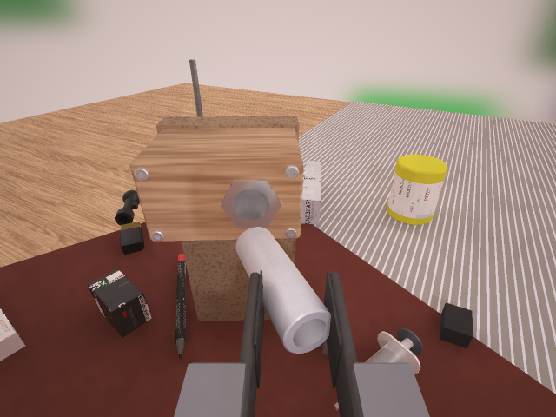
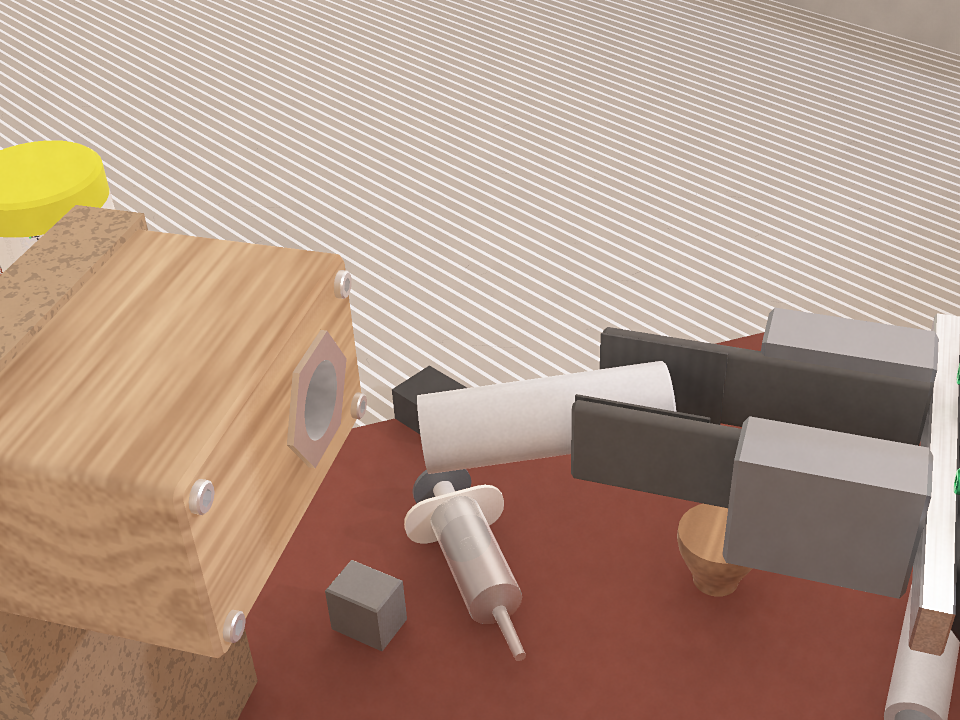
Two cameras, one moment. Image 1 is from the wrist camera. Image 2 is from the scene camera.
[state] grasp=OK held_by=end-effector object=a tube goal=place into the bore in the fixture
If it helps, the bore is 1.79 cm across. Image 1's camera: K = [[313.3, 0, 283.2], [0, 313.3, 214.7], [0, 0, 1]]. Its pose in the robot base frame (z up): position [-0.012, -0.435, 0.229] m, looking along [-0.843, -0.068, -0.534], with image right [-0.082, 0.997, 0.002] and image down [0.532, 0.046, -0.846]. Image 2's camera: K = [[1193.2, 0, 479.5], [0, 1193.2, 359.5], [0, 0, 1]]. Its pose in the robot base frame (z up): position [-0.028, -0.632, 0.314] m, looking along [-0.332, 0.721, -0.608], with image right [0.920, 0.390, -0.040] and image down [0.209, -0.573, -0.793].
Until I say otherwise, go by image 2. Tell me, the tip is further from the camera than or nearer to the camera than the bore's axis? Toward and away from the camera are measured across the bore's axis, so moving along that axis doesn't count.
further
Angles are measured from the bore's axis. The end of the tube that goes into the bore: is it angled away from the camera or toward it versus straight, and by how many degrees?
Toward the camera, 12°
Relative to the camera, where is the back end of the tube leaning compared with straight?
Away from the camera
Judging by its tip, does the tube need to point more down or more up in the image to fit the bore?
up
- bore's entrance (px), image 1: [251, 205]
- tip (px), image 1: [254, 244]
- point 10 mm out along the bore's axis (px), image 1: [250, 215]
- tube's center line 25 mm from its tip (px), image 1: [274, 276]
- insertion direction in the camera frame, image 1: [-0.04, -0.53, 0.84]
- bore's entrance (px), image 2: [321, 400]
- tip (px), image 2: [423, 434]
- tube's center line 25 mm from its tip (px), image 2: [535, 418]
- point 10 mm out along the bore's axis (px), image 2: [364, 406]
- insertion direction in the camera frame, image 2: [-0.96, -0.14, 0.24]
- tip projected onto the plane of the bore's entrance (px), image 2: [328, 419]
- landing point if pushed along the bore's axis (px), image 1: [256, 217]
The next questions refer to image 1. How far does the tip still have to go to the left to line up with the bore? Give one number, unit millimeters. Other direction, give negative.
3.0
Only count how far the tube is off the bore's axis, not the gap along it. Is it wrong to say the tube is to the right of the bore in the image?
No
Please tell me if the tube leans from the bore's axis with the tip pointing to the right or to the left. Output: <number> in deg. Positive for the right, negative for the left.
-20
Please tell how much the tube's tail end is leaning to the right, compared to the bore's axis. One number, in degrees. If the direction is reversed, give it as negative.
20
